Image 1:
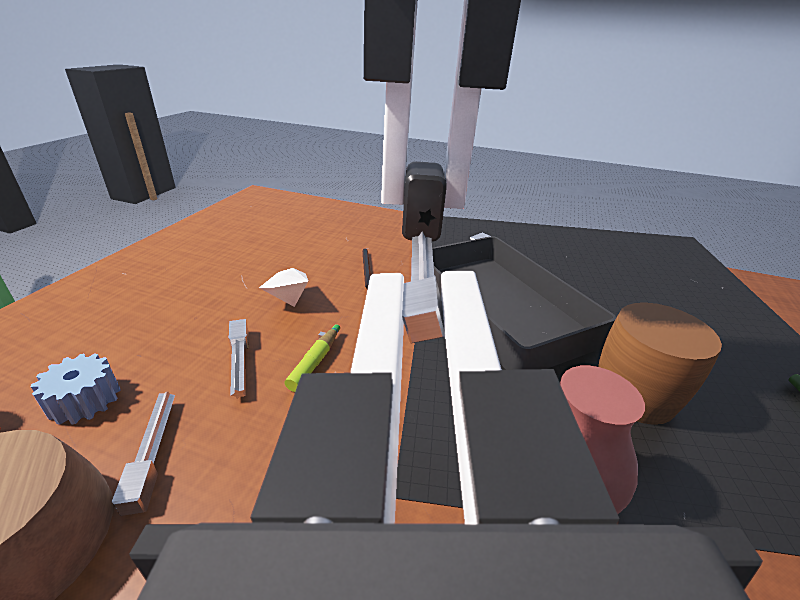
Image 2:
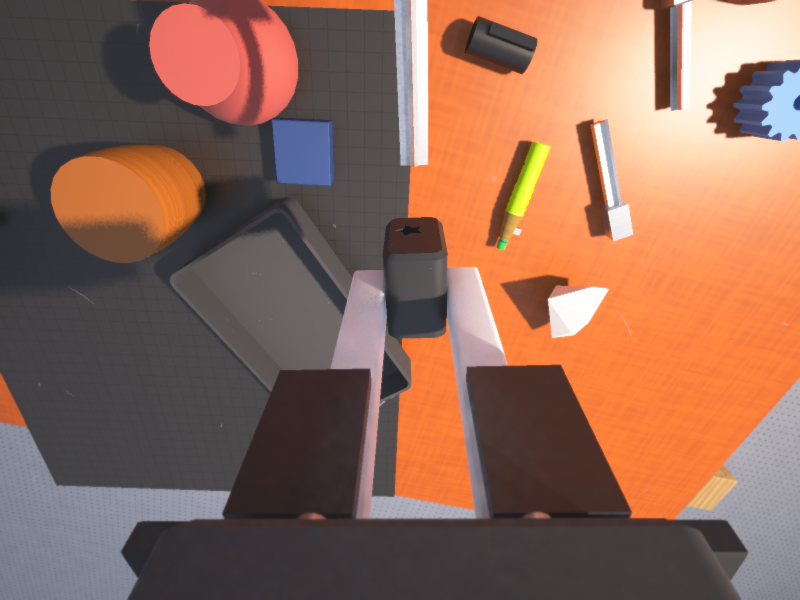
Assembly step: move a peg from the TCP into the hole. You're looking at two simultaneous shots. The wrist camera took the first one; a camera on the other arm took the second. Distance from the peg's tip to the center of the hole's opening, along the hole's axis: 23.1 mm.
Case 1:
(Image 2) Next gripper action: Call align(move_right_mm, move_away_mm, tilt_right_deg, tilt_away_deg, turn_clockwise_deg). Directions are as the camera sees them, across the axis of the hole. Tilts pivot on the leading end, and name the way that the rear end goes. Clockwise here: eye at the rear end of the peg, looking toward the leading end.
align(-2.6, -4.3, 0, 0, 19)
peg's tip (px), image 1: [421, 240]
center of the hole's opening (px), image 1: [426, 217]
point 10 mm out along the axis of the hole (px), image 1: [426, 223]
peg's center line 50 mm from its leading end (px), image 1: [422, 287]
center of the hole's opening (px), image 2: [409, 229]
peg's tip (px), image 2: [414, 163]
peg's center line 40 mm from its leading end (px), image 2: [411, 30]
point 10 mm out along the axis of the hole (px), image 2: [408, 204]
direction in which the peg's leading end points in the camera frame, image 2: [0.05, 0.86, 0.51]
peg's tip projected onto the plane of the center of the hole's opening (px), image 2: [415, 225]
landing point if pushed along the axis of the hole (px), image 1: [421, 224]

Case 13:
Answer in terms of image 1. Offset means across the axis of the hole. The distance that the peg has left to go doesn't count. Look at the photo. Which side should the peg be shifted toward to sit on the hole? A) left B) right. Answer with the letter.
B

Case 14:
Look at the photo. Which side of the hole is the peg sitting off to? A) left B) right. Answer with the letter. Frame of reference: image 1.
A

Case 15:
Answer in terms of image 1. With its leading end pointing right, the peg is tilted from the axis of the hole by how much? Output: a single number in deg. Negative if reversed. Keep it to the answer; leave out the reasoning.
0
